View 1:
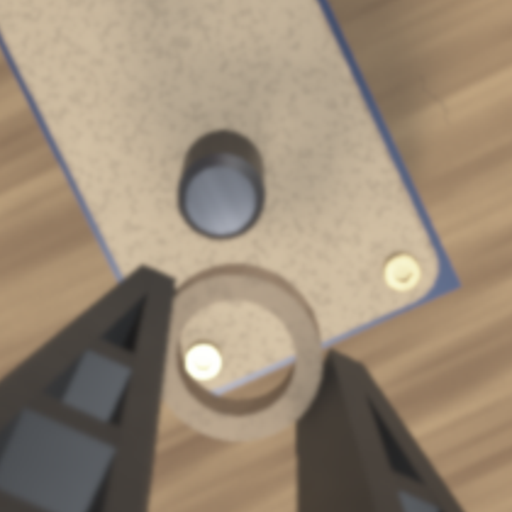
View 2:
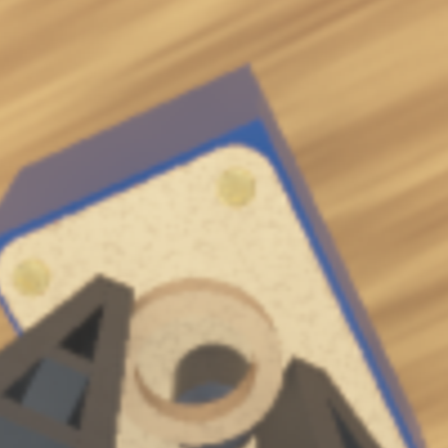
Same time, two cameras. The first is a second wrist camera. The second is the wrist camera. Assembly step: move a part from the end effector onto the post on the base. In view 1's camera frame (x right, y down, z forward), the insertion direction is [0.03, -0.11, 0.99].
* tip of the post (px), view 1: (220, 200)
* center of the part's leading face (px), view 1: (238, 343)
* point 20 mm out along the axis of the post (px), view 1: (215, 254)
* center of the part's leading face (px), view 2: (194, 354)
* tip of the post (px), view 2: (213, 427)
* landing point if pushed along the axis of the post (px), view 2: (195, 323)
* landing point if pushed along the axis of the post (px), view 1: (238, 312)

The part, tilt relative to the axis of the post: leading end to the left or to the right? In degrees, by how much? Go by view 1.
4 deg right

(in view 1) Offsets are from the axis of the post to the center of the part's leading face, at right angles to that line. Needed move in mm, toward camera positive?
15 mm

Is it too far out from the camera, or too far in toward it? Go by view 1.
Too far out from the camera, 15 mm.

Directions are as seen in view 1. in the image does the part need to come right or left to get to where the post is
left

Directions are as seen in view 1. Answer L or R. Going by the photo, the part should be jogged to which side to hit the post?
L

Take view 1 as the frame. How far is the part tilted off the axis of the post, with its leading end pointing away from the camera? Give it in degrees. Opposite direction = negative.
1

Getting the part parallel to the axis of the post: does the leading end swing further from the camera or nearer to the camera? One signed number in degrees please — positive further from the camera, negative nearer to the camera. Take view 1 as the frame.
-1
